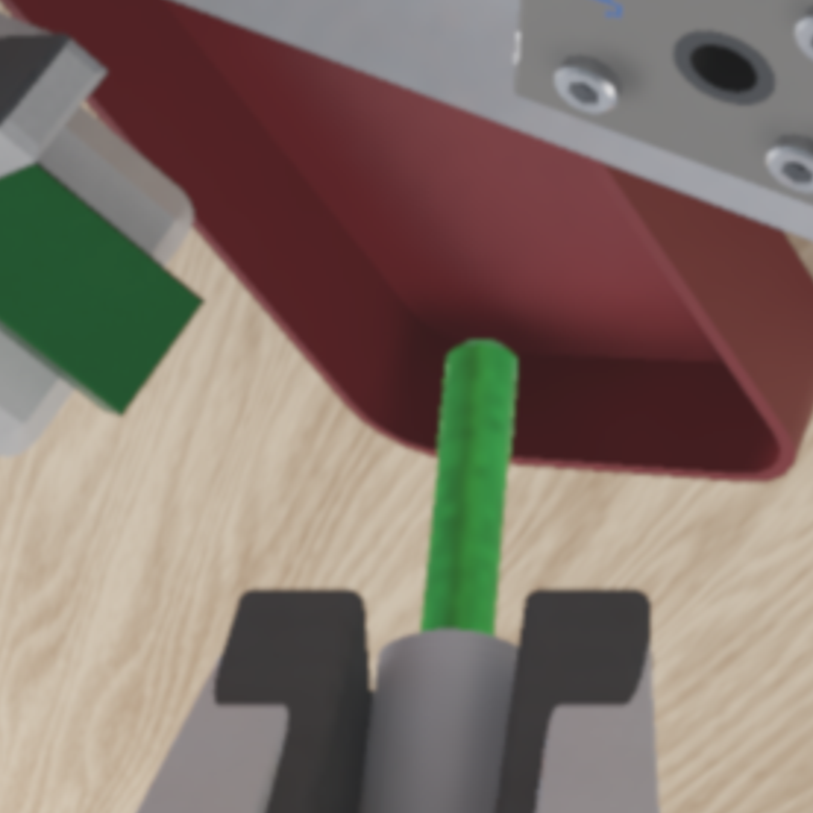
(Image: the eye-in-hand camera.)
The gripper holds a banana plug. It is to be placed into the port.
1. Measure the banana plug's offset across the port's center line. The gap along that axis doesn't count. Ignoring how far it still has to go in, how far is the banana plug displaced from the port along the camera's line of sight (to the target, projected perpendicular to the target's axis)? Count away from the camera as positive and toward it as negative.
+5.9 mm

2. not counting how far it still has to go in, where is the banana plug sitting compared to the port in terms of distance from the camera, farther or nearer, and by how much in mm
farther, 5.9 mm

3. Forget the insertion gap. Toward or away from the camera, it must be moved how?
Toward the camera

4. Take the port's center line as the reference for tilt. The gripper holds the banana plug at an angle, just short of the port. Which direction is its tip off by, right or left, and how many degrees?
Left, 19 degrees

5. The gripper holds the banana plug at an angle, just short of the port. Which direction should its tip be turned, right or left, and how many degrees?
Right, 19 degrees

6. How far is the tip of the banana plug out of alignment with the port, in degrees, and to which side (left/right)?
19 degrees, left

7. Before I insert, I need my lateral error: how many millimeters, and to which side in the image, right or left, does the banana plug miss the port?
5.6 mm, left

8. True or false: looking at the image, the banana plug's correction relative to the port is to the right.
True

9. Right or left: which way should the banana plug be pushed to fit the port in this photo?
It should be pushed to the right.
